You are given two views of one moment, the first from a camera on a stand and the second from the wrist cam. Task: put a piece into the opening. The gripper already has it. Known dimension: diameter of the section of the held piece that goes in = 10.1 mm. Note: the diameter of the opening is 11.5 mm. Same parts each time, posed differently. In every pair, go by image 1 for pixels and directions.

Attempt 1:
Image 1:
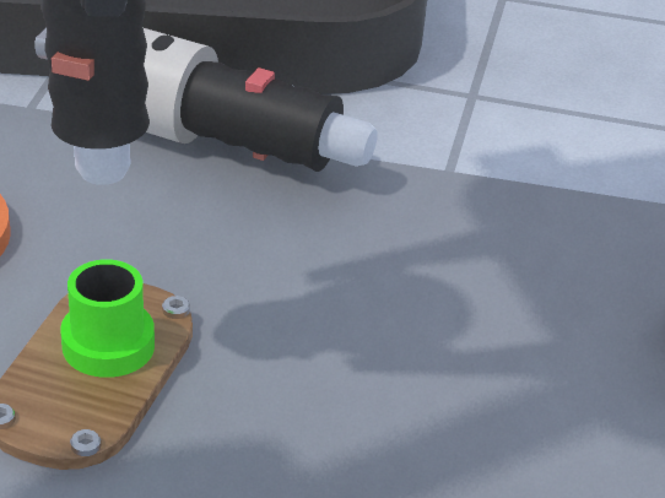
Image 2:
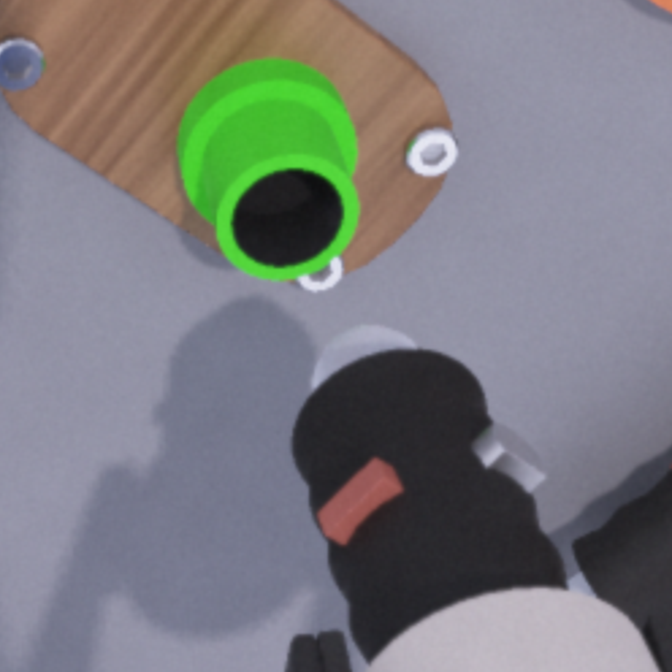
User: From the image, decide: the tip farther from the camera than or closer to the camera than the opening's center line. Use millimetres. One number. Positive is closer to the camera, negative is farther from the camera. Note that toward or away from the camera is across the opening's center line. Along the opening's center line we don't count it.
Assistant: -3.5

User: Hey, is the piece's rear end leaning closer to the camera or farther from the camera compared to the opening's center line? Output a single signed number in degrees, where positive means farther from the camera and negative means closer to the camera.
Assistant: 2
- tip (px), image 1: (103, 172)
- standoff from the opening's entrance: 23.0 mm

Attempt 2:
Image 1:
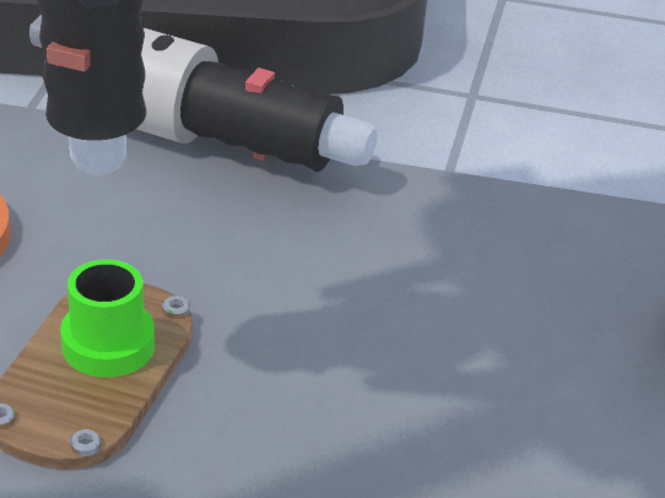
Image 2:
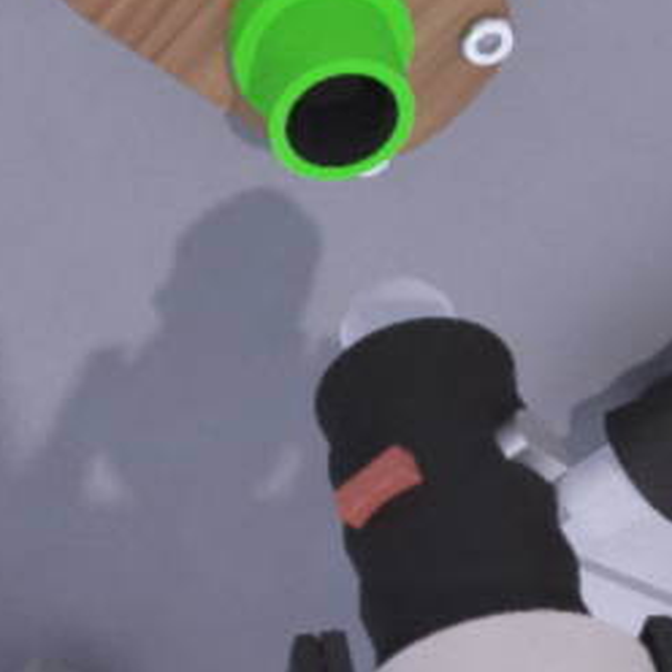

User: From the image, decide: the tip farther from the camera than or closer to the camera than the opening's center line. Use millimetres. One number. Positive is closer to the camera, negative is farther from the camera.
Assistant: 0.0

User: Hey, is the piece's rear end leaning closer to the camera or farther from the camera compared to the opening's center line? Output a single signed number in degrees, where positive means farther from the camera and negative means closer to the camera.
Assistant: 0
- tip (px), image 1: (98, 162)
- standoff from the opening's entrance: 27.7 mm

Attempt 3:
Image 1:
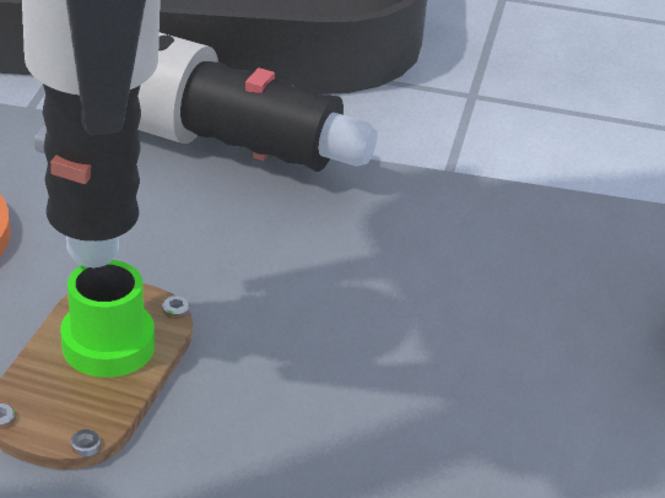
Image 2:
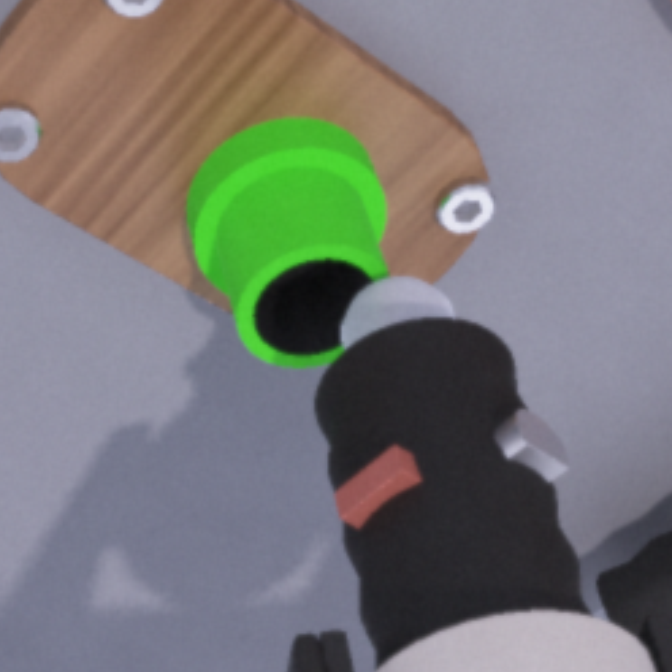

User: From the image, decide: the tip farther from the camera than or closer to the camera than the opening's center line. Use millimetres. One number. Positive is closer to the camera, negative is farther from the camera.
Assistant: -6.4

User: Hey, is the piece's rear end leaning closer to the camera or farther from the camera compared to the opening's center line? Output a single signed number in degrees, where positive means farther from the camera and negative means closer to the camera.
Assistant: -2
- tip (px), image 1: (92, 254)
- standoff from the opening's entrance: 2.1 mm
